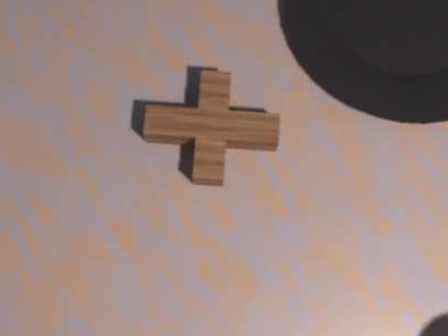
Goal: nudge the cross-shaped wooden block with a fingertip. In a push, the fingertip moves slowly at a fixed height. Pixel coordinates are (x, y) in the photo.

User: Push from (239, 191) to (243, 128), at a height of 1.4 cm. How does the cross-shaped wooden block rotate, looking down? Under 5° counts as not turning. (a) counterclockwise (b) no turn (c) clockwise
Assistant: a
